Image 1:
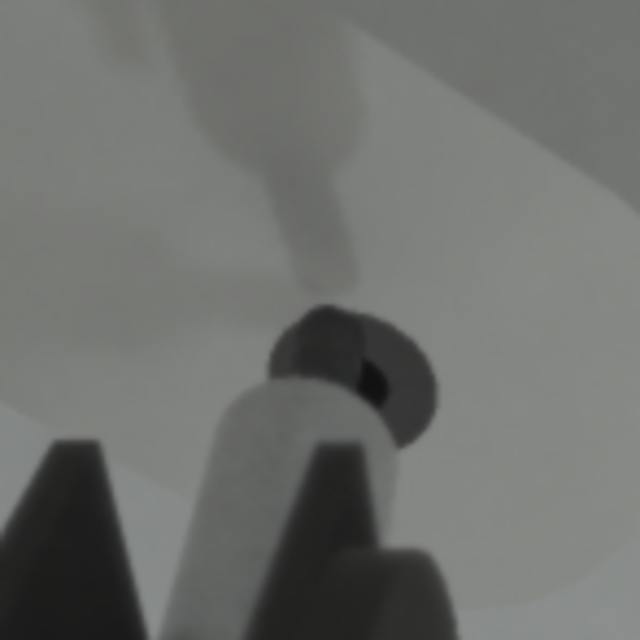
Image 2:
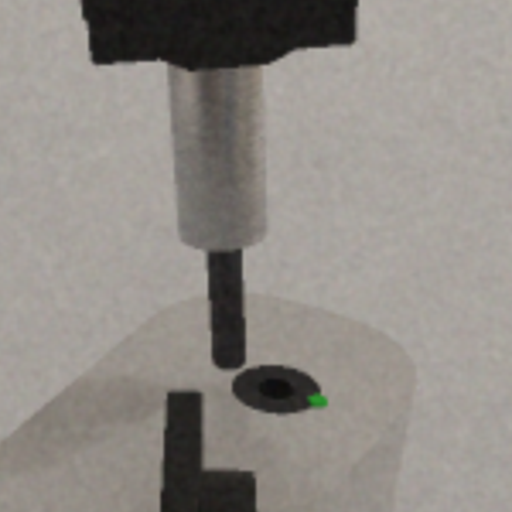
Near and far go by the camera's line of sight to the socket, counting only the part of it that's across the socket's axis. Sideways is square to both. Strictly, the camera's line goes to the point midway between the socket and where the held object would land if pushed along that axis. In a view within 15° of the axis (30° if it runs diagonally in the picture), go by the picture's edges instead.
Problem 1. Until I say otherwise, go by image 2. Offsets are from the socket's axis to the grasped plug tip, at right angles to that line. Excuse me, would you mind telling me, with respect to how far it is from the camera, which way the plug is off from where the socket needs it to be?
Too near the camera
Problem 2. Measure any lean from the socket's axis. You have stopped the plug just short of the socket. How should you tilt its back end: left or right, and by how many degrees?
Right, 7°
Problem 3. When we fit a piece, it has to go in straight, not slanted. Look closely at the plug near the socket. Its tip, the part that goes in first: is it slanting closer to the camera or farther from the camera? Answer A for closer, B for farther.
A
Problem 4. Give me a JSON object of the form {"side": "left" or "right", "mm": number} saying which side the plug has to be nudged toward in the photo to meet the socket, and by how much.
{"side": "right", "mm": 5.0}
